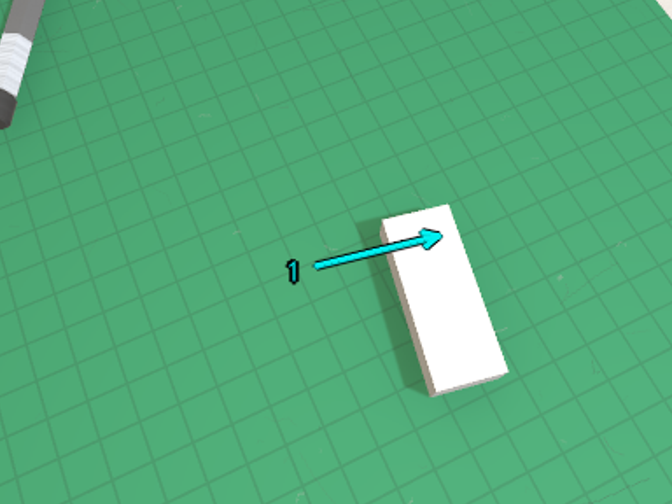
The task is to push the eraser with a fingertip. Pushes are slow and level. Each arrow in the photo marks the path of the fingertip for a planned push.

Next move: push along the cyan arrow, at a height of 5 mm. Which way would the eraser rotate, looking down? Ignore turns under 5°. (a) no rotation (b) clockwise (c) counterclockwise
b
